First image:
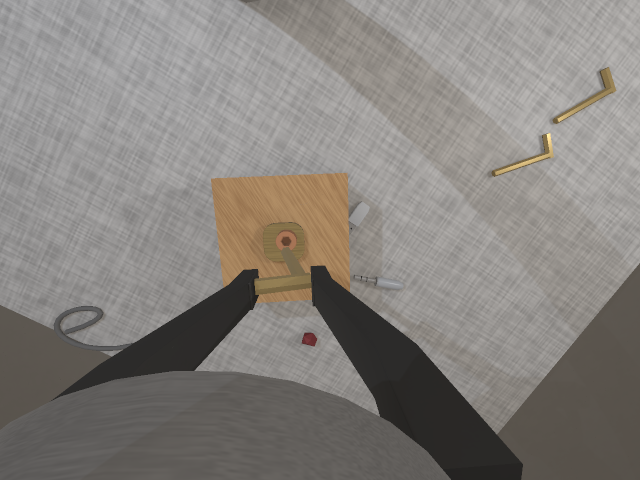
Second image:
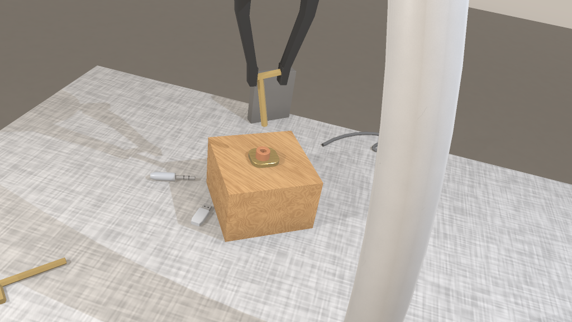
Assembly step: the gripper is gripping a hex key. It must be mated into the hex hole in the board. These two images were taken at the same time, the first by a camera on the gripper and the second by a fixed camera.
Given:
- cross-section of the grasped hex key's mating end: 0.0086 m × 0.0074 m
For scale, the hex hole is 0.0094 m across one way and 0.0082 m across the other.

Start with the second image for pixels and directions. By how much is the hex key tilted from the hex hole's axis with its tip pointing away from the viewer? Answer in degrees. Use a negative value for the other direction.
+5
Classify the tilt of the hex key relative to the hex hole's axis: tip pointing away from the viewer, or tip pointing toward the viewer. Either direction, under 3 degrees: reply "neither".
Away
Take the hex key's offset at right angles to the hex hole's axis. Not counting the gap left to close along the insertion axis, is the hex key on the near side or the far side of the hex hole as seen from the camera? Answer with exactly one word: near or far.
near
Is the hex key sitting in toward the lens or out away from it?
in
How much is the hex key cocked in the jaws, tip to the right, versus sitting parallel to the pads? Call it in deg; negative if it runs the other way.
+11
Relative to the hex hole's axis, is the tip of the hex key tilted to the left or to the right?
Right
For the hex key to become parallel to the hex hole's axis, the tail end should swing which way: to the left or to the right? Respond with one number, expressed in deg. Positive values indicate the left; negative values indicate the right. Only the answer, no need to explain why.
-10
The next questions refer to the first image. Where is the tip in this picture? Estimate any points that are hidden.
(286, 251)
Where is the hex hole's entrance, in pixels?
(286, 241)
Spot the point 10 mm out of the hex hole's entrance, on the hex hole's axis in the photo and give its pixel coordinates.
(285, 244)
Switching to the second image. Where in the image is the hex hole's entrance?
(263, 150)
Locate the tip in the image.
(264, 125)
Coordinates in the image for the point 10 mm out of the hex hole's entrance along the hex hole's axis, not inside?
(264, 144)
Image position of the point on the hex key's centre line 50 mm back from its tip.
(261, 92)
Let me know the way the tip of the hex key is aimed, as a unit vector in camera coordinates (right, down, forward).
[0.05, 0.76, 0.65]
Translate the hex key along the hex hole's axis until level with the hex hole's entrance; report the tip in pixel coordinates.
(261, 150)
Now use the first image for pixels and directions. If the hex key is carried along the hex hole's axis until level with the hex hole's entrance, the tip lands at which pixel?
(289, 240)
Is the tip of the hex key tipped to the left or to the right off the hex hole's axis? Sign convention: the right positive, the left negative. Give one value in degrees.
-11
